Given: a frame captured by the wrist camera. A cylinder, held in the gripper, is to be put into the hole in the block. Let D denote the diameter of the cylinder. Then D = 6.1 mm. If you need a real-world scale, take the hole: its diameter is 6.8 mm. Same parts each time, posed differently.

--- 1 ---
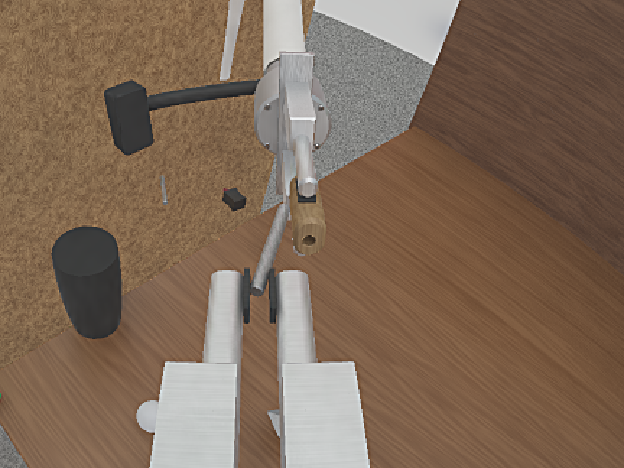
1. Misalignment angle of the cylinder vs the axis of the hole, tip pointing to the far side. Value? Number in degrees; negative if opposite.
2
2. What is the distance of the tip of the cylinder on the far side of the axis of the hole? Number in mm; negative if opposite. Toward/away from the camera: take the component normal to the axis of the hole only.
-25.9
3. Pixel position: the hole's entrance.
[309, 241]
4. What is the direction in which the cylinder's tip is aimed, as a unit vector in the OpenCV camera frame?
[0.24, -0.63, 0.74]

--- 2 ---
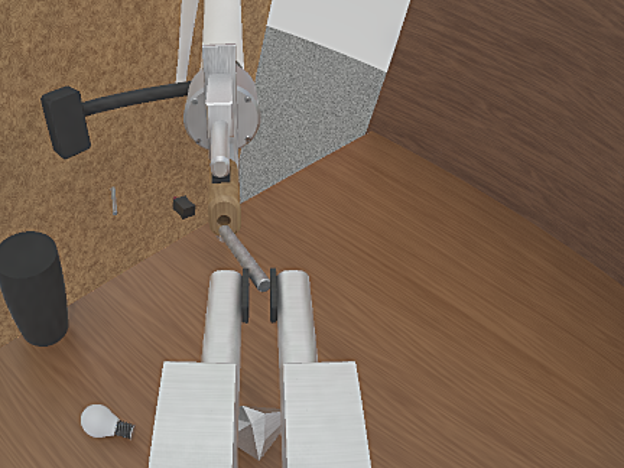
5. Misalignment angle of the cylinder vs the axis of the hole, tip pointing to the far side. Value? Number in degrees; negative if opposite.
13
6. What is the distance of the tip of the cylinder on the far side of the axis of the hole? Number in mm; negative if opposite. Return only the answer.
-1.4
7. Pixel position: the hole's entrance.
[223, 221]
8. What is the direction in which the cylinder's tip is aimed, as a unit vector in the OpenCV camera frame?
[-0.36, -0.40, 0.84]

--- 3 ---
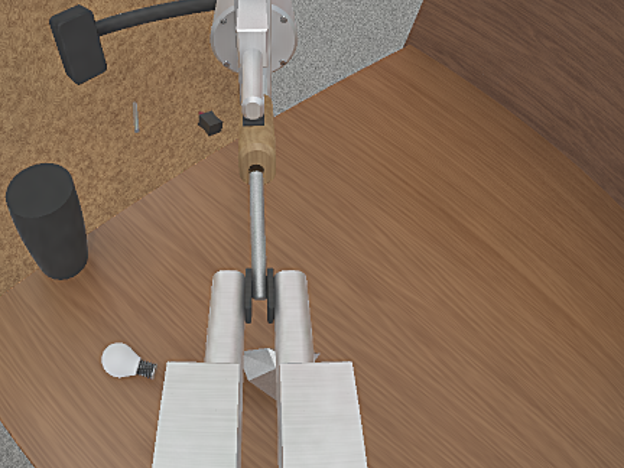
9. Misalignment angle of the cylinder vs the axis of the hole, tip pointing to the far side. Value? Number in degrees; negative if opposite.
-20
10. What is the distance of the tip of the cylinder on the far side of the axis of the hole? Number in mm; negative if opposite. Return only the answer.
-2.9
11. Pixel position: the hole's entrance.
[256, 170]
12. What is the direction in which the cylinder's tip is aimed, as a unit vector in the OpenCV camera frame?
[-0.03, -0.95, 0.32]

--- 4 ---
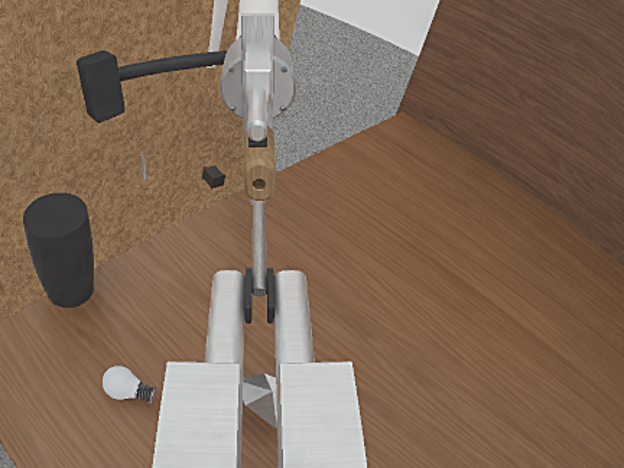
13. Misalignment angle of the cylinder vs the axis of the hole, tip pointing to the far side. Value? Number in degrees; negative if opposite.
0
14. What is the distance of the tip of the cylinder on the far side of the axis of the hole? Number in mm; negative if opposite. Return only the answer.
-0.1
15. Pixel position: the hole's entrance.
[259, 184]
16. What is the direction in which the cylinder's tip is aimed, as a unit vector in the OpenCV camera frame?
[-0.01, -0.65, 0.76]

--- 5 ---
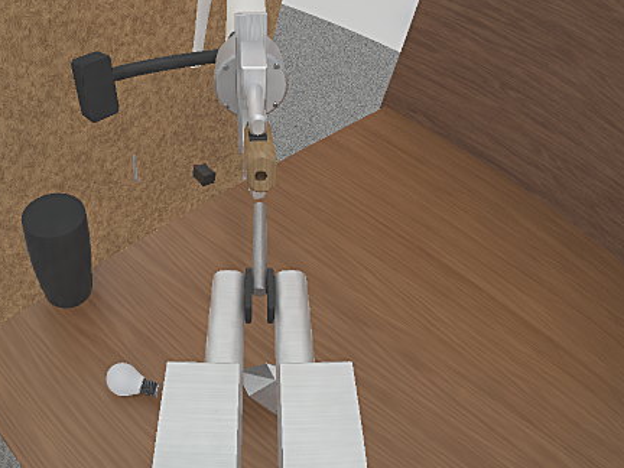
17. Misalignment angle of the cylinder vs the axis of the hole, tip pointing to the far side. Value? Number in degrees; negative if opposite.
0
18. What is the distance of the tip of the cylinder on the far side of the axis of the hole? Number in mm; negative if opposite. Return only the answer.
-1.4
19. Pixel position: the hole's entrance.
[260, 176]
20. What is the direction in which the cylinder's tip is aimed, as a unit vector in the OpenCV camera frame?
[0.00, -0.65, 0.76]

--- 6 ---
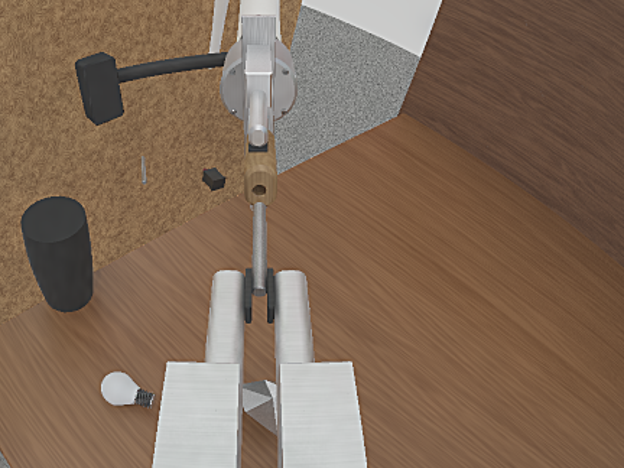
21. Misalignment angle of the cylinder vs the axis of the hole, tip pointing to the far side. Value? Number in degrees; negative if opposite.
0
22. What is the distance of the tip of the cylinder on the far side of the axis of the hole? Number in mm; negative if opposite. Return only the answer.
0.0
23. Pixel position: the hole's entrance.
[259, 190]
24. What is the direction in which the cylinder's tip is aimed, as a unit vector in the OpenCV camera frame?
[0.00, -0.65, 0.76]
